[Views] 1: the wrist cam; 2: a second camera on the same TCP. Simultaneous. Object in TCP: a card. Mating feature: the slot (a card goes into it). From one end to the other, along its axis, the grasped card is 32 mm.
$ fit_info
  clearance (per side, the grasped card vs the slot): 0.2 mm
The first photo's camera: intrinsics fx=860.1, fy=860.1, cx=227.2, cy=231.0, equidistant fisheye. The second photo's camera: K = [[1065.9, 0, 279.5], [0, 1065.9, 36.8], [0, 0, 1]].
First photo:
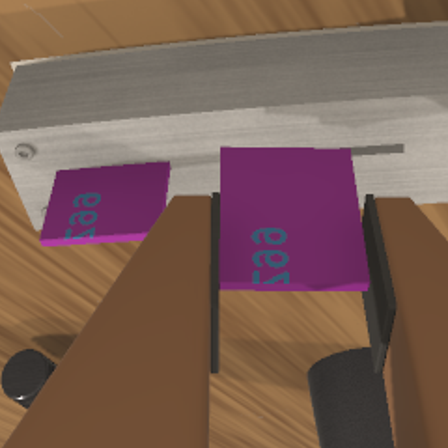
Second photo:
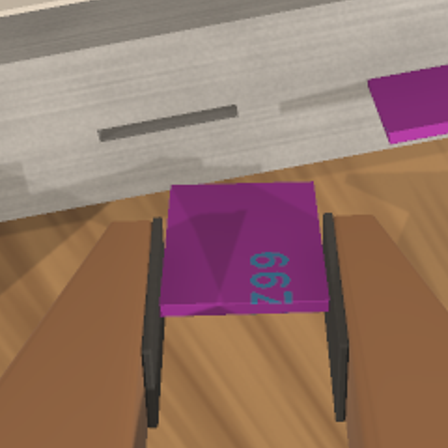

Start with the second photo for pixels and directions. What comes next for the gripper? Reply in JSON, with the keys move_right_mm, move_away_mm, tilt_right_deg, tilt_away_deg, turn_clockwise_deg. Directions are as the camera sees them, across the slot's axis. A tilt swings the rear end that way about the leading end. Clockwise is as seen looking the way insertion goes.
{"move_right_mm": -12.1, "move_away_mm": -8.2, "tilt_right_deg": 3, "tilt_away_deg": 0, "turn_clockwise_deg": -9}
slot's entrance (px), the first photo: (343,152)
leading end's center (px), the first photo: (285,151)
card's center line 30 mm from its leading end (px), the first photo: (294,277)
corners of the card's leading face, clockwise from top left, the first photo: (220,146), (350,147), (349,156), (219,154)
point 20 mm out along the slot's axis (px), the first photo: (349,226)
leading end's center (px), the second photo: (242,187)
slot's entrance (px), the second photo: (167,123)
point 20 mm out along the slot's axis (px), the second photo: (167,183)
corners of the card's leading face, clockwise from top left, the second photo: (170,184), (313,180), (313,191), (171,195)
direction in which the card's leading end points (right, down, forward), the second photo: [-0.04, -0.41, 0.91]
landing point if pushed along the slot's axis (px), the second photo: (239,160)
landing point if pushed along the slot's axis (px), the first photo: (285,118)

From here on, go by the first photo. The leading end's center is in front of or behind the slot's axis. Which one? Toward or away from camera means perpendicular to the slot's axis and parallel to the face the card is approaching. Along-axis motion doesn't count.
in front

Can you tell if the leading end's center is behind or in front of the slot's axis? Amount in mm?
in front, 9.4 mm
